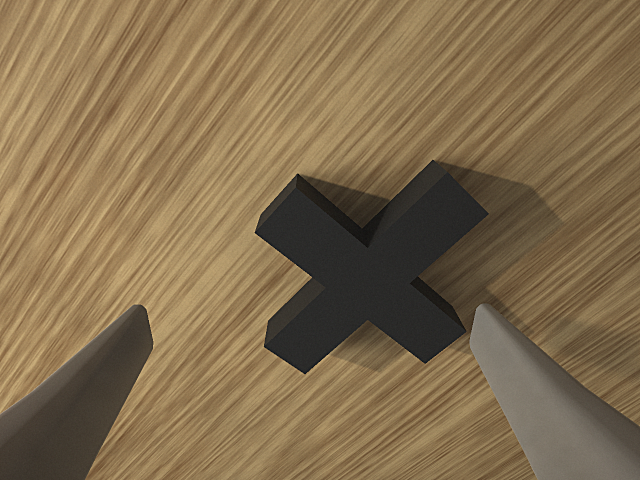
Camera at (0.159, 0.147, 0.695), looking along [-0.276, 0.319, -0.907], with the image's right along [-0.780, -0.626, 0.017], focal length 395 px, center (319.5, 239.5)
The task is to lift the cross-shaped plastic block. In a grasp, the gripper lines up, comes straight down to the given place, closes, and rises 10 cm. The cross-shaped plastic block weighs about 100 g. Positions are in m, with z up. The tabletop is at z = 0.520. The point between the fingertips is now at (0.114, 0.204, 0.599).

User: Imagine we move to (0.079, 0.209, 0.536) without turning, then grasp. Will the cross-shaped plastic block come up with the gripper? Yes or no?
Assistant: Yes

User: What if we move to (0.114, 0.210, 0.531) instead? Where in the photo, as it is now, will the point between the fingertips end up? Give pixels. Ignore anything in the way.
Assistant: (305, 241)

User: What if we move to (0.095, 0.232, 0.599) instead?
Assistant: (306, 408)
